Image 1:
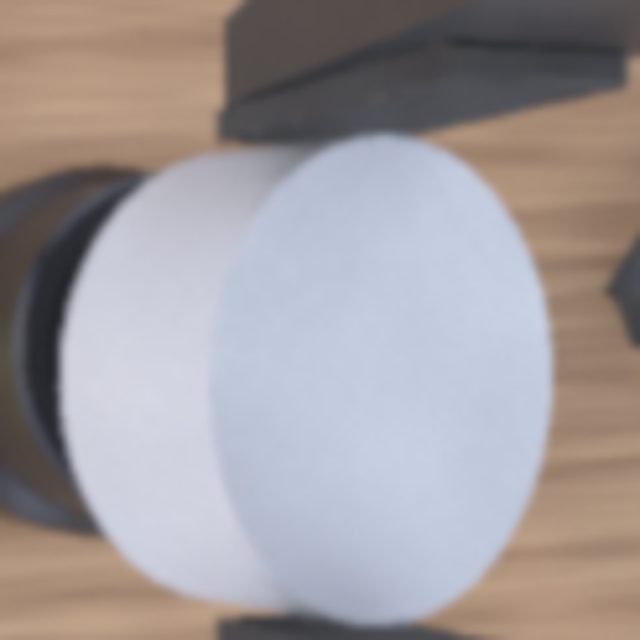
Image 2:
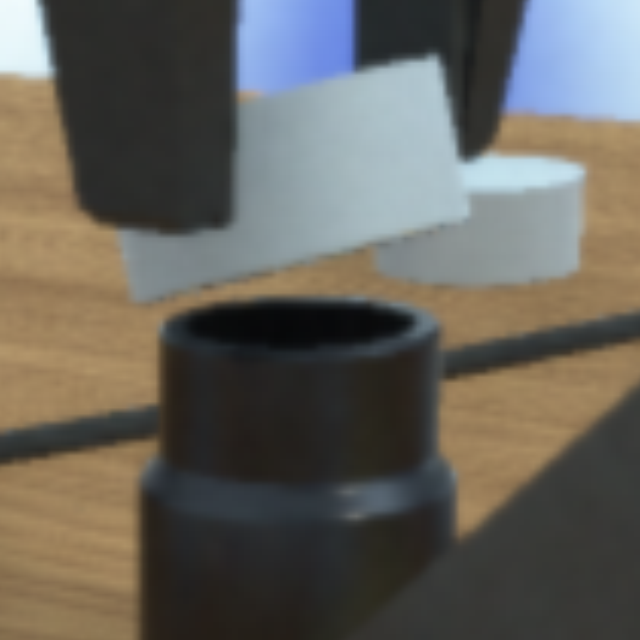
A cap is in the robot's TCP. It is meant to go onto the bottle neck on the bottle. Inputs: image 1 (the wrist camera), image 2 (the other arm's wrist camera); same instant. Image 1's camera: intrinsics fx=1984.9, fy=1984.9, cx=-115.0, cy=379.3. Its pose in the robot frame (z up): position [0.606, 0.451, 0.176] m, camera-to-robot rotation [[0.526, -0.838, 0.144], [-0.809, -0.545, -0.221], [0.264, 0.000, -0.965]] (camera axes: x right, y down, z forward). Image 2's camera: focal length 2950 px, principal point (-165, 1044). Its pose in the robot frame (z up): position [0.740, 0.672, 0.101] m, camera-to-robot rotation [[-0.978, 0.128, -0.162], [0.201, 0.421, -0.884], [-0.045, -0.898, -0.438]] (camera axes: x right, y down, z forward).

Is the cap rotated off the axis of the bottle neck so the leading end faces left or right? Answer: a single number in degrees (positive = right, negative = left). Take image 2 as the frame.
+13.5

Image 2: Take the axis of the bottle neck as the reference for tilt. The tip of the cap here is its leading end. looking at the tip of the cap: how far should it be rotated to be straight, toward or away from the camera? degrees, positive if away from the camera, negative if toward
+11.9°

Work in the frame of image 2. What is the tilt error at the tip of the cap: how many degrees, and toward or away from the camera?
11.9° toward the camera

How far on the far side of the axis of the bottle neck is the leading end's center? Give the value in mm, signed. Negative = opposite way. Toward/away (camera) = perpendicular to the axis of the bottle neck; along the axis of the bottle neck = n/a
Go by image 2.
+2.7
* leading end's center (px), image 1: (234, 376)
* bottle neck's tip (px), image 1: (185, 348)
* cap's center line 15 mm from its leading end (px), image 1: (390, 381)
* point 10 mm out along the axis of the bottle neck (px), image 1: (243, 346)
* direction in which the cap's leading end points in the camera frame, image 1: [-0.55, -0.02, 0.84]
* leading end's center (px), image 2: (300, 264)
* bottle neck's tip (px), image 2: (300, 323)
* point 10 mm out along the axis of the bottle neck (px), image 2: (302, 217)
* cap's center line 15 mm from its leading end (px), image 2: (267, 107)
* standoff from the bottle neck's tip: 5.1 mm
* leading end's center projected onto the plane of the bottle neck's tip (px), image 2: (299, 317)
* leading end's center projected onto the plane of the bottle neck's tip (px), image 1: (205, 377)
